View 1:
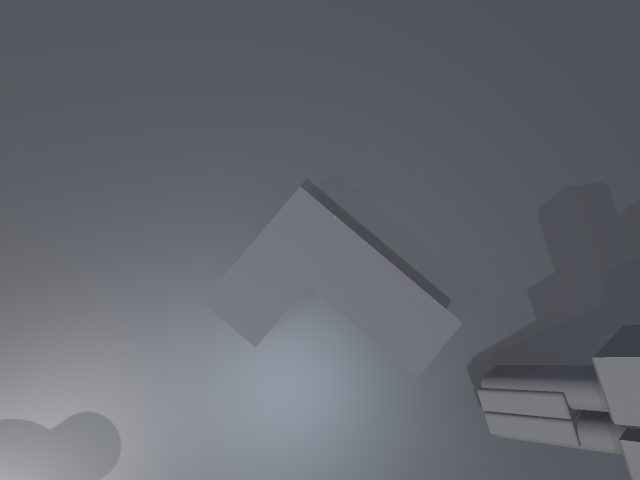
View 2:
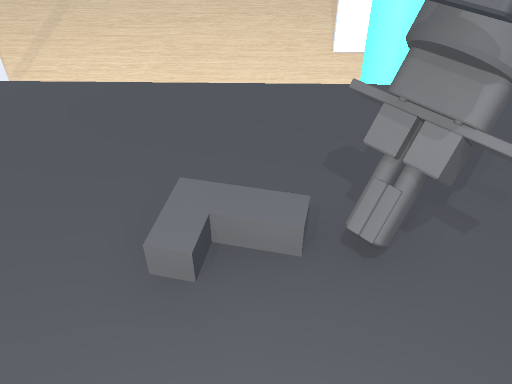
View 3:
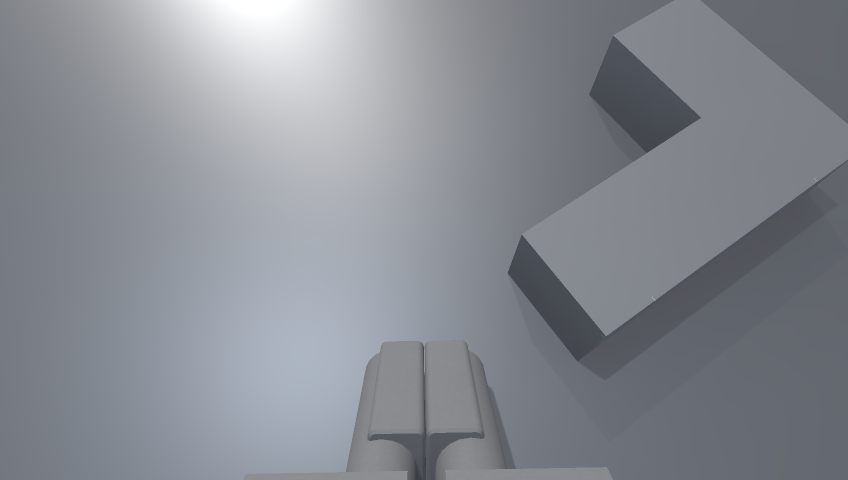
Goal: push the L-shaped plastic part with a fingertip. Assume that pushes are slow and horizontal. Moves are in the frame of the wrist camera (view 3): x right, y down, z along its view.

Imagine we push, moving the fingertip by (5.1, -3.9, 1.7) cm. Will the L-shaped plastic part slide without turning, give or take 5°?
Yes
